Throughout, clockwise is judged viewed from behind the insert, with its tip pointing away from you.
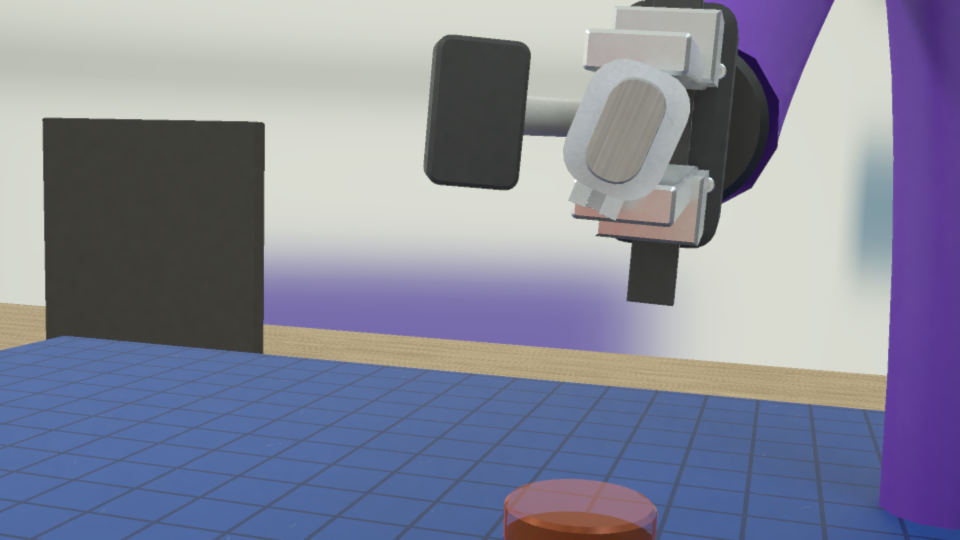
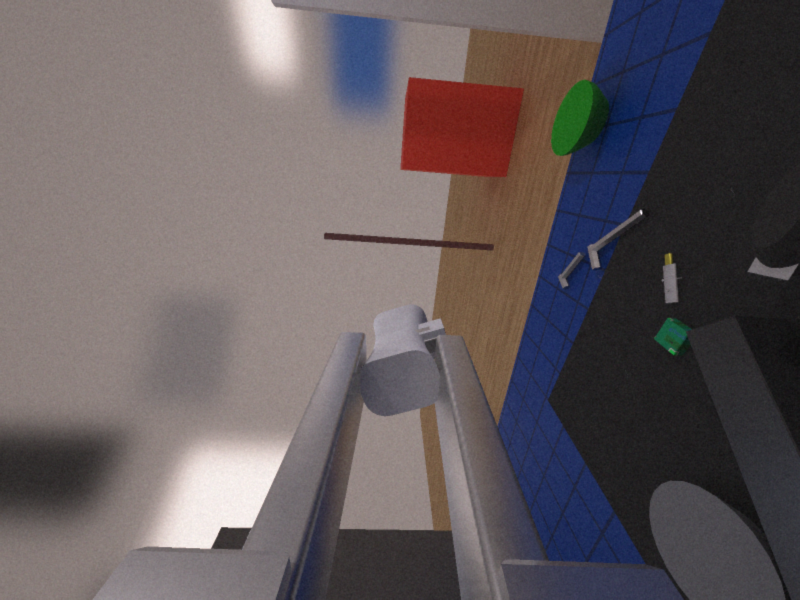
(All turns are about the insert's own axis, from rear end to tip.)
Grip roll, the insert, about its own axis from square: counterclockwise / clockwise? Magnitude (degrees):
Counterclockwise, 19 degrees

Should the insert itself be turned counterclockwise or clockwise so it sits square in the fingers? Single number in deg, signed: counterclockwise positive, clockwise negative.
-19
